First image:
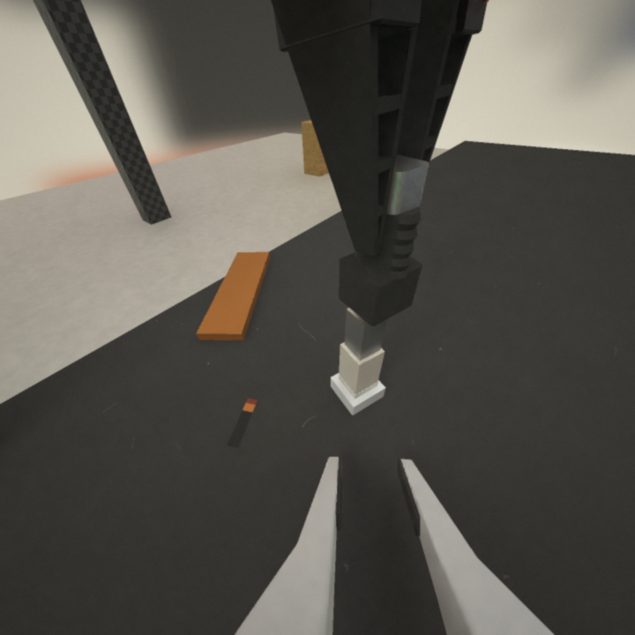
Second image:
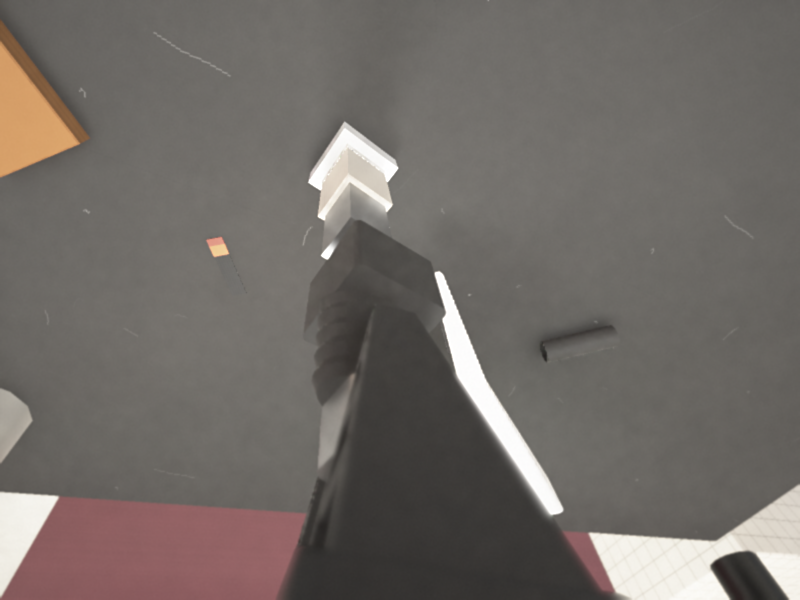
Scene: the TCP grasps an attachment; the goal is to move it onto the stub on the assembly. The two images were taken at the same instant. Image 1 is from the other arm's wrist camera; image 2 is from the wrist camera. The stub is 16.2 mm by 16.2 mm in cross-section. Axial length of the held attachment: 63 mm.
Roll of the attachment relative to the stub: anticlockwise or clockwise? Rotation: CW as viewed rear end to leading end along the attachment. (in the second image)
Anticlockwise
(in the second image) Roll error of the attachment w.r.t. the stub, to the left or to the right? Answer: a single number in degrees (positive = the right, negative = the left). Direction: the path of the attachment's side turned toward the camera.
-2
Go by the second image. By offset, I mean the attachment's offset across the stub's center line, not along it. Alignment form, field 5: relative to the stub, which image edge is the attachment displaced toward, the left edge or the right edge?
Right edge
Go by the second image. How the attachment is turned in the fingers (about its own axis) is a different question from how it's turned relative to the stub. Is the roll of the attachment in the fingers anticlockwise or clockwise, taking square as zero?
Clockwise
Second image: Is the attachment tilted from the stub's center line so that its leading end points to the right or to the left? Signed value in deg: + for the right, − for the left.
1
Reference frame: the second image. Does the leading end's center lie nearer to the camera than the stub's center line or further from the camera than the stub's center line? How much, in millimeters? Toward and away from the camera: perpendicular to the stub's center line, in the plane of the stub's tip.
Further, 3.0 mm
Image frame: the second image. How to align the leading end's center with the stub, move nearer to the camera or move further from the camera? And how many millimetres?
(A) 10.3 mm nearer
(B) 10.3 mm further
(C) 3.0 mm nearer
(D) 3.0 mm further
C
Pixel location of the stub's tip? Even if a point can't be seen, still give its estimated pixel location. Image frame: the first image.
(366, 311)
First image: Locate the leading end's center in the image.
(374, 301)
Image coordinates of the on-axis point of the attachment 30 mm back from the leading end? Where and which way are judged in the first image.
(381, 248)
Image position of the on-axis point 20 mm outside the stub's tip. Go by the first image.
(370, 281)
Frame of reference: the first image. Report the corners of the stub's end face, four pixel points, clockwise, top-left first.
(346, 308), (369, 298), (387, 314), (364, 325)
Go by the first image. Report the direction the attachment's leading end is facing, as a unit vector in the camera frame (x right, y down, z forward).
[0.06, 0.71, 0.71]
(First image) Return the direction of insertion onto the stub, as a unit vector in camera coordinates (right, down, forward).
[0.04, 0.72, 0.70]
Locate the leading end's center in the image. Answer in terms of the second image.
(370, 275)
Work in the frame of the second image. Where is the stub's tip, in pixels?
(357, 250)
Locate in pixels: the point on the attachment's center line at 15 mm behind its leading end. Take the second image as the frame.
(372, 305)
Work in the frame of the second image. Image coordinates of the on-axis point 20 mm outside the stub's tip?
(359, 284)
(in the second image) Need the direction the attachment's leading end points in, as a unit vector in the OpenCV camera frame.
[-0.08, -0.59, 0.80]
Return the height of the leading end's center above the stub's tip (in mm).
10.6 mm
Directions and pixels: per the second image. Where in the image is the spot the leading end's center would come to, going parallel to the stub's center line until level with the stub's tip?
(368, 257)
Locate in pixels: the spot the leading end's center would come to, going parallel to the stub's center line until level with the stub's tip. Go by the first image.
(372, 316)
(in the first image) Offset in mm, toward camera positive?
3.4 mm
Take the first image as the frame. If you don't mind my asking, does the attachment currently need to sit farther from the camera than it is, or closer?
farther
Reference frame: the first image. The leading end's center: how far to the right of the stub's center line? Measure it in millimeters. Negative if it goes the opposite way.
3.1
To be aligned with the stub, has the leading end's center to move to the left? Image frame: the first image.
Yes
